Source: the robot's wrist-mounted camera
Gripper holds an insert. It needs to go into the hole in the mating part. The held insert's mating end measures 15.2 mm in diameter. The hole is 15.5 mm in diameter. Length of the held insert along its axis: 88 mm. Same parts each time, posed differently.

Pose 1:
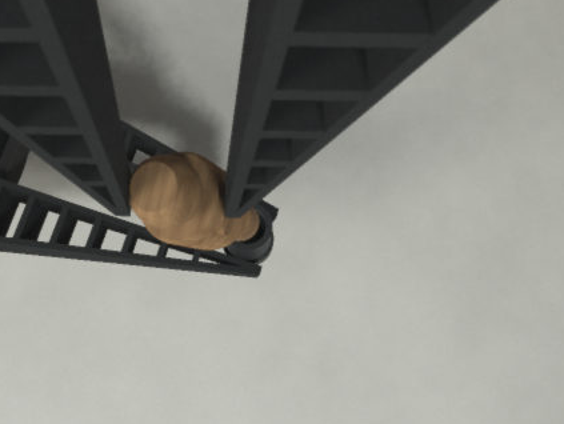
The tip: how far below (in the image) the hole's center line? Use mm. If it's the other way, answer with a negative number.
3.2
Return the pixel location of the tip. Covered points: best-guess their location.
x=240, y=222
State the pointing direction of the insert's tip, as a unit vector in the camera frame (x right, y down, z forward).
[0.34, 0.13, 0.93]

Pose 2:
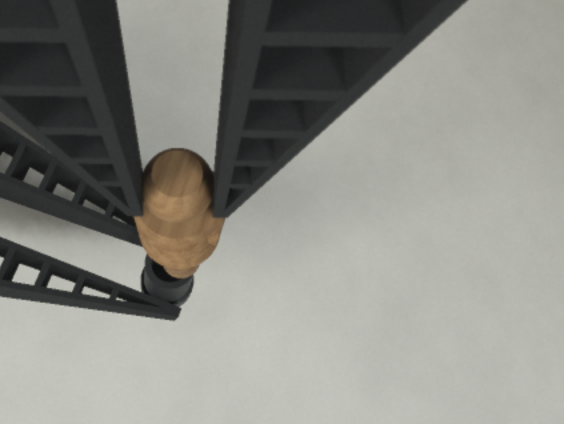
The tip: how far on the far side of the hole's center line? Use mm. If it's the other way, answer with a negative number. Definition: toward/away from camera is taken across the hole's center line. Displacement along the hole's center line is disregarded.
-1.3
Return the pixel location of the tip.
x=181, y=260
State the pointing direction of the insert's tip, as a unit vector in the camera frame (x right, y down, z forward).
[0.00, 0.34, 0.94]

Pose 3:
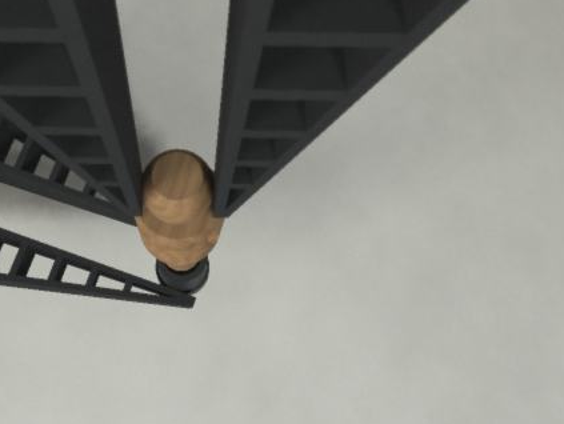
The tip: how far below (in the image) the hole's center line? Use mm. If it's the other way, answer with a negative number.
0.0
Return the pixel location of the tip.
x=181, y=252
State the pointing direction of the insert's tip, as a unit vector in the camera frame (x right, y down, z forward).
[0.00, 0.30, 0.95]

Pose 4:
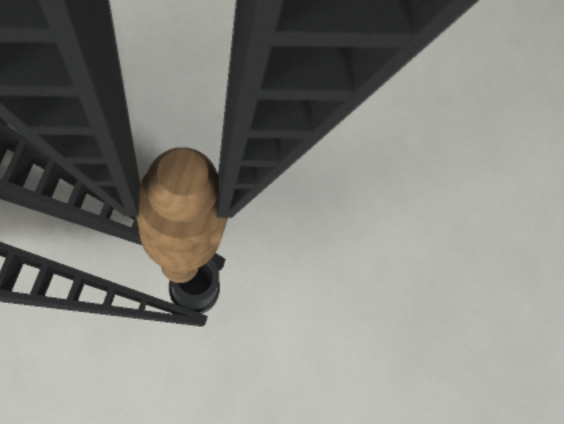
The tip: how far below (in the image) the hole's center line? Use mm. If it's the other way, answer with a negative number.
-0.4
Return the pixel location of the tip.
x=179, y=264
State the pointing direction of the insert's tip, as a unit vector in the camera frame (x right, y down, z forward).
[-0.02, 0.36, 0.93]

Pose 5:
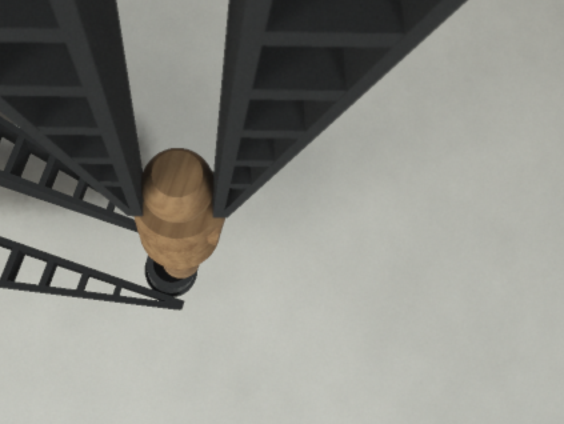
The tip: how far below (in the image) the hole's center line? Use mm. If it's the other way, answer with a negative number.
0.2
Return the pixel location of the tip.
x=181, y=260
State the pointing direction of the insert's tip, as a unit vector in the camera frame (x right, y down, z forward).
[0.00, 0.34, 0.94]

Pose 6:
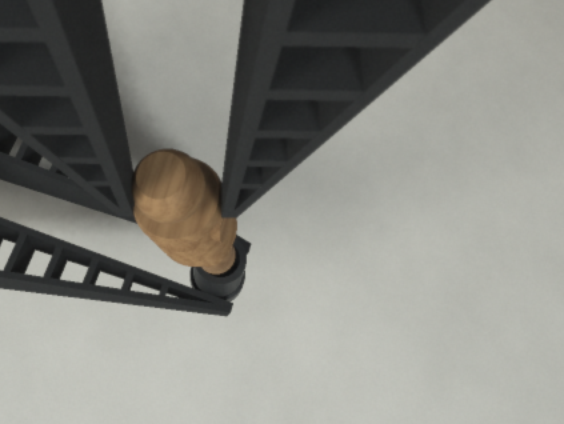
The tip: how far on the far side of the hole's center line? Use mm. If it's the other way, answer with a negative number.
-0.5
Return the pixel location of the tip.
x=216, y=255
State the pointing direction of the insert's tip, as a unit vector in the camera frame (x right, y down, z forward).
[0.21, 0.31, 0.93]
